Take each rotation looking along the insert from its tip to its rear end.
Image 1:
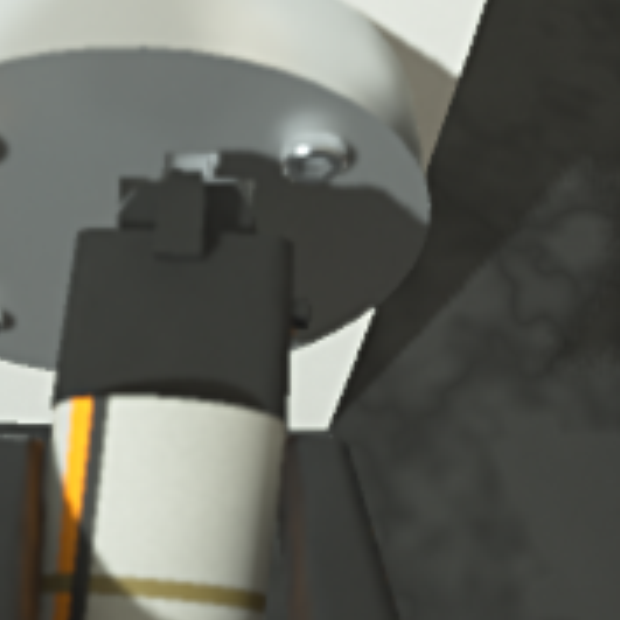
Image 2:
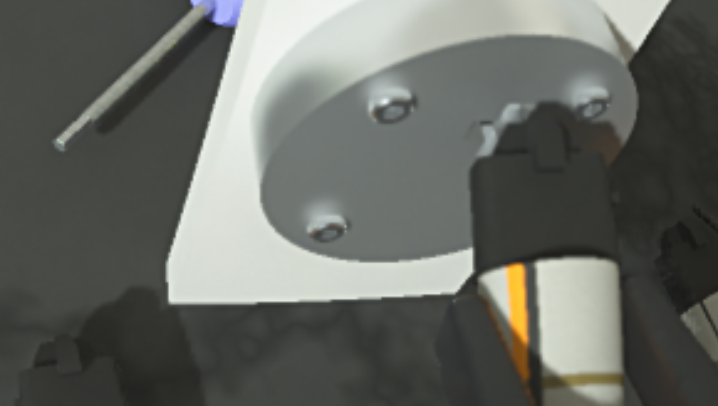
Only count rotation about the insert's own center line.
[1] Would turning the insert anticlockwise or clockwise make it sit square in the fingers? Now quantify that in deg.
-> 7 degrees anticlockwise

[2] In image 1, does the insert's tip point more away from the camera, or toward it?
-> Away
